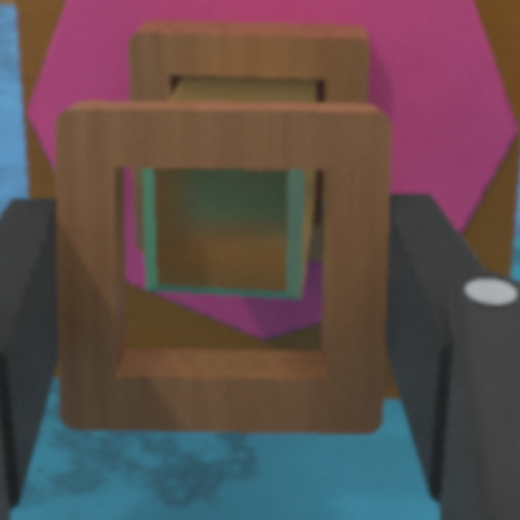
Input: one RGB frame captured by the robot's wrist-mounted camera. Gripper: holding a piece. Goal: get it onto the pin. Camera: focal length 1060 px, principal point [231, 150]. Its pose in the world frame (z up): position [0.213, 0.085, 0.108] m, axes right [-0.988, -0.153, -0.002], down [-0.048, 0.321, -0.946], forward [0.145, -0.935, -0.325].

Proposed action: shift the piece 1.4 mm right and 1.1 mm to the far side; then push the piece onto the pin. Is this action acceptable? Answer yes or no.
No. That move goes the wrong way. Swing the piece's rear end 2 degrees left and 12 degrees to the far side, pivoting on its leading end. Shift the piece 1.4 mm left and 1.1 mm to the far side. Then guide it straight on.
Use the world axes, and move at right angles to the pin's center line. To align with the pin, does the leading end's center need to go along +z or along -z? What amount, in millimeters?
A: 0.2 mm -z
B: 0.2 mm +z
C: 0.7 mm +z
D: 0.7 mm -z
D
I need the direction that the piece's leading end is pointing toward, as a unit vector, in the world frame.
[0.13, -0.97, -0.19]
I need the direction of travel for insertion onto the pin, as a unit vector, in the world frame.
[0.03, -1.00, 0.00]
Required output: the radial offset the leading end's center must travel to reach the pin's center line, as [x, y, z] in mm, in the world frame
[1.7, 0.1, -0.7]
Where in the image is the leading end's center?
[224, 254]
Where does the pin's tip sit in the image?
[220, 228]
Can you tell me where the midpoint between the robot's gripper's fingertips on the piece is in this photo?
[222, 262]
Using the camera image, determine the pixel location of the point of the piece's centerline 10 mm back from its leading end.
[221, 274]
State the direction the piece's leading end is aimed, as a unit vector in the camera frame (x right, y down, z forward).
[0.02, -0.14, 0.99]
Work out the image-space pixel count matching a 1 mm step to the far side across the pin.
6.8
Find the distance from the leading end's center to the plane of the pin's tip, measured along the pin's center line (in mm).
9.7 mm
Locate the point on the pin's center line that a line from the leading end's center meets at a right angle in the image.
[210, 258]
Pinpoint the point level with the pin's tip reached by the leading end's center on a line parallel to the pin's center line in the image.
[233, 224]
